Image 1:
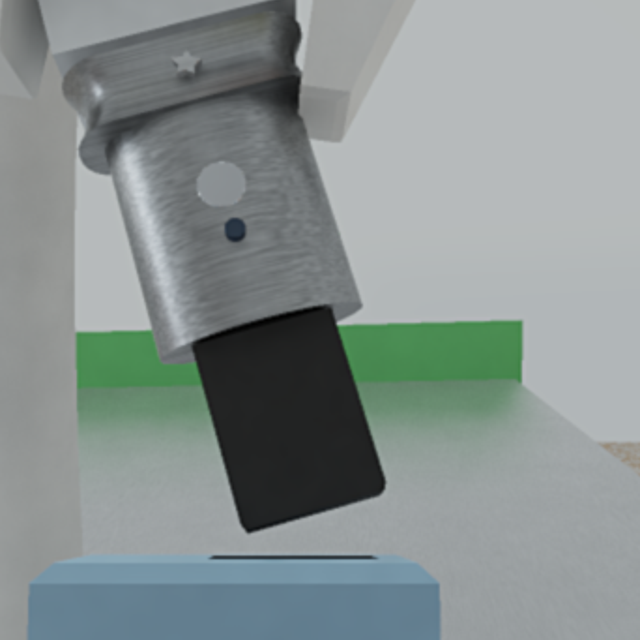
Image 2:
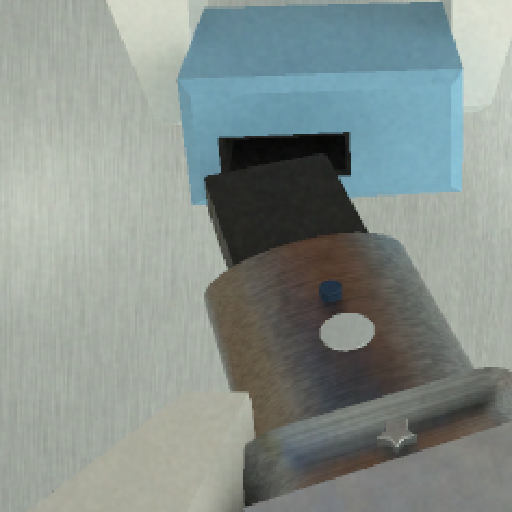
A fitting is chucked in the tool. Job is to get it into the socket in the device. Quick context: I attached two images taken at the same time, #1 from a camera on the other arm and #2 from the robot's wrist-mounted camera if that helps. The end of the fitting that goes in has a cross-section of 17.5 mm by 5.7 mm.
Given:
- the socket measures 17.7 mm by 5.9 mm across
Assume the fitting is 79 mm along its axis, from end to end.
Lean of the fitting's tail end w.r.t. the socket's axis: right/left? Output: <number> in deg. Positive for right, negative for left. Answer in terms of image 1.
-16
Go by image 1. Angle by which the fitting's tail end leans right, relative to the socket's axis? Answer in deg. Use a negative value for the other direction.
-16
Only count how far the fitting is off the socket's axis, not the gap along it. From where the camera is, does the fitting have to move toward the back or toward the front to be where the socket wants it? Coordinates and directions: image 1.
front
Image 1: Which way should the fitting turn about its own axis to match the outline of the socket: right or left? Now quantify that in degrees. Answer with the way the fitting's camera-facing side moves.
Left, 1°
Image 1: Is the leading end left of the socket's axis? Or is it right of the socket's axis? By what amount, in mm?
Right, 2.6 mm
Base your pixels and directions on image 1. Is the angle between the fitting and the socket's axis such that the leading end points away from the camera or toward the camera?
Toward
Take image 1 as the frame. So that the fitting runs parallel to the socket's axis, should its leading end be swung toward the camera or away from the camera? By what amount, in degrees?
Away, 6°
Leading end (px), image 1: (314, 512)
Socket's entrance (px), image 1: (292, 557)
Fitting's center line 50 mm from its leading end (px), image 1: (206, 141)
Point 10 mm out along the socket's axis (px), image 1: (292, 471)
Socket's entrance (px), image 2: (286, 157)
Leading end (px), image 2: (266, 179)
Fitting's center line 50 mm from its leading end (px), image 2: (375, 428)
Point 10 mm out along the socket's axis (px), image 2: (282, 188)
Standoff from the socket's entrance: 5.2 mm
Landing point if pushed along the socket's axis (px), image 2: (268, 163)
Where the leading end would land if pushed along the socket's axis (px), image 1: (315, 557)
